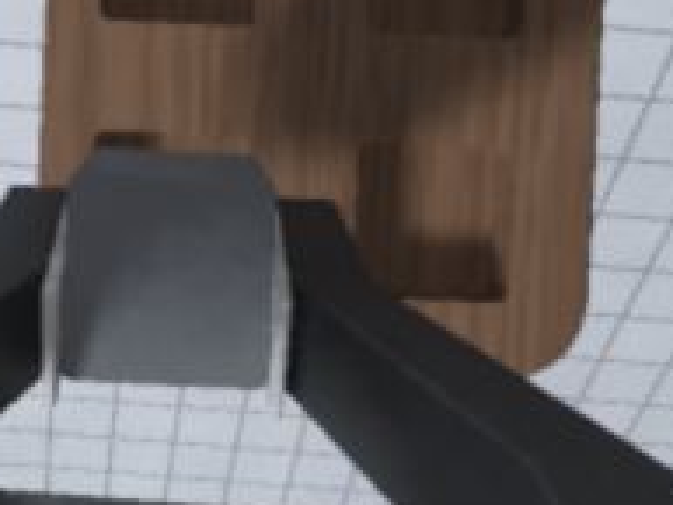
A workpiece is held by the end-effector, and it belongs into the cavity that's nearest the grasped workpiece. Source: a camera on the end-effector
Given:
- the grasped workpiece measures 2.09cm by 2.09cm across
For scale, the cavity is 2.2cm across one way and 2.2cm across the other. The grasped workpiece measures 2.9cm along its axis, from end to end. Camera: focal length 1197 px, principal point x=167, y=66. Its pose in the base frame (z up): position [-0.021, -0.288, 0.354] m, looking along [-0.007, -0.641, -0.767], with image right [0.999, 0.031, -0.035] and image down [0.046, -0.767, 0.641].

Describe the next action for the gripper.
It's lined up and straight, so guide it straight in.
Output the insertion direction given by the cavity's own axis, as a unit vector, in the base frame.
[0.00, -0.63, -0.78]
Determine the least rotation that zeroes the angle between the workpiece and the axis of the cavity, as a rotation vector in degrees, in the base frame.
[0, 0, 0]
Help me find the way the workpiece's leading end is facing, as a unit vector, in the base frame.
[0.00, -0.63, -0.78]
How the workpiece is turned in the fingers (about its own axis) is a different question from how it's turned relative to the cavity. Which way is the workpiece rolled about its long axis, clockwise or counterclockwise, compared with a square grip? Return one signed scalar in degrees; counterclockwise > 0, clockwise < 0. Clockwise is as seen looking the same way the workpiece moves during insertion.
0.0
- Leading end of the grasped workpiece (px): x=170, y=235
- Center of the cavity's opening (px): x=168, y=210
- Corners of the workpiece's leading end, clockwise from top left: x=89, y=146, x=258, y=154, x=250, y=323, x=81, y=314
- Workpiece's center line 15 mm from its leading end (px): x=169, y=256
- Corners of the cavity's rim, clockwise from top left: x=94, y=129, x=249, y=136, x=242, y=291, x=87, y=284
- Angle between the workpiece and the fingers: 18.1°
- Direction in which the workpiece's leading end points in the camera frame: [0.01, -0.02, 1.00]
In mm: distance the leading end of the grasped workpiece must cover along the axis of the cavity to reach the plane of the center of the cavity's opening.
Unclear when looking along the axis: roughly 12 to 30 mm. A side view would settle it.
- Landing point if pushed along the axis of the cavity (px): x=170, y=211
